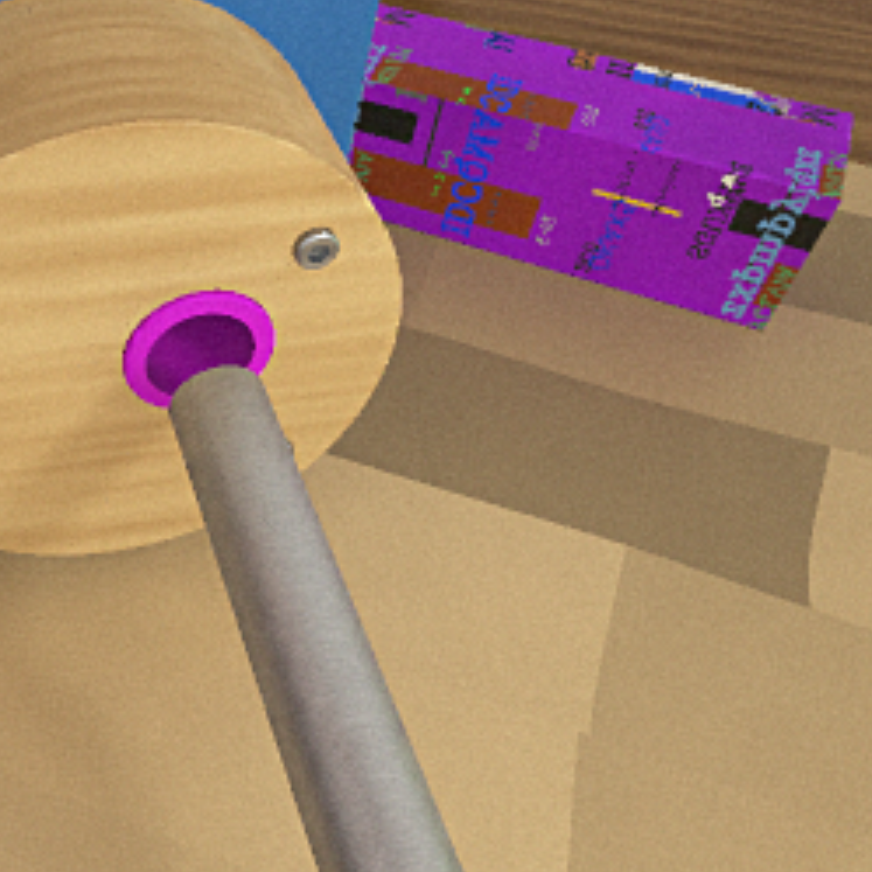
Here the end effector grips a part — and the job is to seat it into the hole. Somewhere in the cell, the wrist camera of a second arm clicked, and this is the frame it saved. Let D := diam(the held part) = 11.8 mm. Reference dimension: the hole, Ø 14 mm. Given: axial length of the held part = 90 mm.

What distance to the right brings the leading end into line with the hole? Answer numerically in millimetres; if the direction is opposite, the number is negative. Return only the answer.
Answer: 0.0
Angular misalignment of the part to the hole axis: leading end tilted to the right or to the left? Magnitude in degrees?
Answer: 0°
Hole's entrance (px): (200, 357)
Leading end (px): (216, 402)
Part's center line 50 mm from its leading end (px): (358, 786)
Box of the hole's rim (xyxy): [145, 313, 255, 397]
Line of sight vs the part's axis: 49°
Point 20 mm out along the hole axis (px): (244, 477)
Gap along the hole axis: 8.0 mm
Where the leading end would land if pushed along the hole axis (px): (200, 357)
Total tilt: 0°
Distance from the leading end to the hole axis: 0.0 mm
